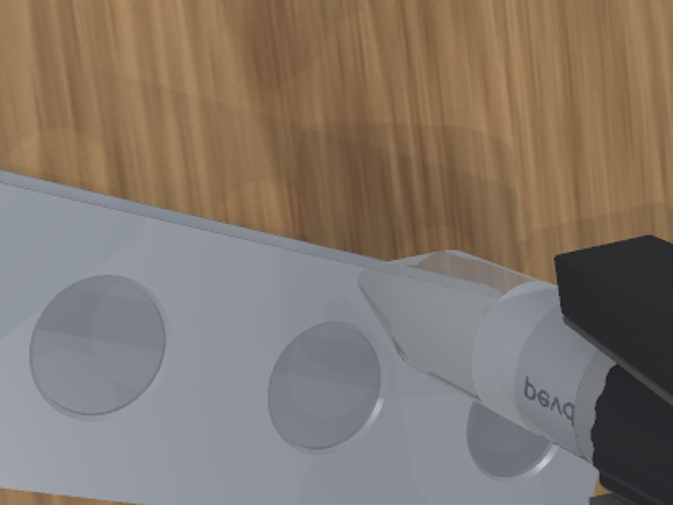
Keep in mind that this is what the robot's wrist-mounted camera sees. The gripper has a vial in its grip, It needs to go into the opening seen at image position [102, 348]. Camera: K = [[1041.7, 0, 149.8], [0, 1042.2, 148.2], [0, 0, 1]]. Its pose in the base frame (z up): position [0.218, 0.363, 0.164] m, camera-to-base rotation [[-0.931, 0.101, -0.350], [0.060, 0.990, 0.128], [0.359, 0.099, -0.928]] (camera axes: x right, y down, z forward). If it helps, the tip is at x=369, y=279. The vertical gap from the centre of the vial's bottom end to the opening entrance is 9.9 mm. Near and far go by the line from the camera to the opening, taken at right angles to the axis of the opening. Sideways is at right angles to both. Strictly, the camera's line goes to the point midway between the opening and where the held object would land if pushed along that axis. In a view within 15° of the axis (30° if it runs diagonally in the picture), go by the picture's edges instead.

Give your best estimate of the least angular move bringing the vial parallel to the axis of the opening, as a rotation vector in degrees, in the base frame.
[5, 5, 0]
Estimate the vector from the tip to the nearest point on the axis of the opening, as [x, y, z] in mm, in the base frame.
[37.8, 6.6, 0.0]
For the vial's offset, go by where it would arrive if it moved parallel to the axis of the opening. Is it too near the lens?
No
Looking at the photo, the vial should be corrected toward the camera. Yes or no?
Yes
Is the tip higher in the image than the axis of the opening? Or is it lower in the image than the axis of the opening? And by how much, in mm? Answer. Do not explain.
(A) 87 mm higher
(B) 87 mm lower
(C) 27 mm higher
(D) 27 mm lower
C
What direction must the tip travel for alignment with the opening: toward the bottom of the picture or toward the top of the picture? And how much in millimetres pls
Down, 27 mm
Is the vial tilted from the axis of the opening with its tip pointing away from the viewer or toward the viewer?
Toward
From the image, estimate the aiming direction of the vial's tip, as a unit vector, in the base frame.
[0.09, -0.09, -0.99]
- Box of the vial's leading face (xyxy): [357, 265, 380, 292]
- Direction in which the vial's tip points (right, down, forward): [-0.45, -0.17, 0.88]
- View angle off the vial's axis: 42°
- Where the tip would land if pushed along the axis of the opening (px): x=333, y=265
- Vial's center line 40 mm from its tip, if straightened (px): x=573, y=358
